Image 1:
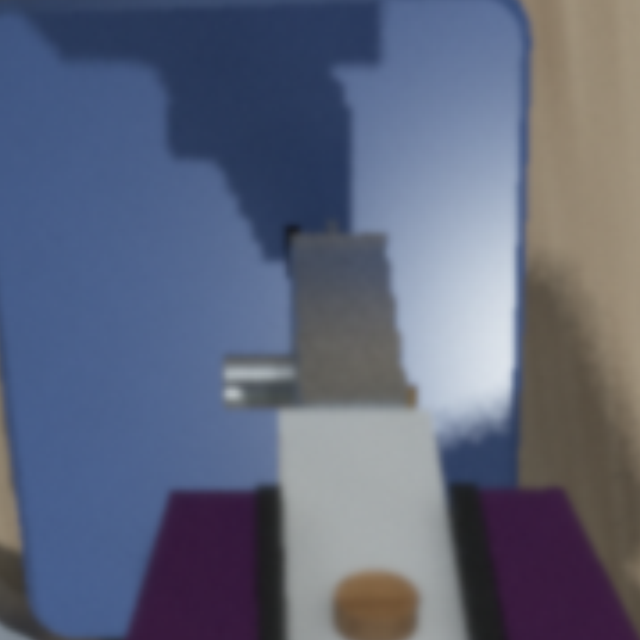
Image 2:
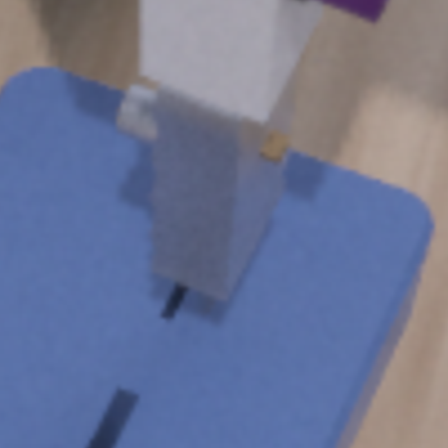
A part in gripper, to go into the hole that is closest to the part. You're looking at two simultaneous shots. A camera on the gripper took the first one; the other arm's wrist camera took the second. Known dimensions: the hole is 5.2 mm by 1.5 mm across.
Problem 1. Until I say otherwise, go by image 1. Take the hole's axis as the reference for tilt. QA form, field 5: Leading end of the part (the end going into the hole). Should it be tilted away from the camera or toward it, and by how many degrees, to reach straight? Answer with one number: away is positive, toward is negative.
6°

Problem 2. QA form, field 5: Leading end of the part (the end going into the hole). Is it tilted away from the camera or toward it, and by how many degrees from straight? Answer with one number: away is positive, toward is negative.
-6°

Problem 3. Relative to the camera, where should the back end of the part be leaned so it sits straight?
Toward the camera

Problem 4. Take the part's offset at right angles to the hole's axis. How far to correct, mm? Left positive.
3.6 mm

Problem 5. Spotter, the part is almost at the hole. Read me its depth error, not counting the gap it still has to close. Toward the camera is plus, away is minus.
+1.3 mm
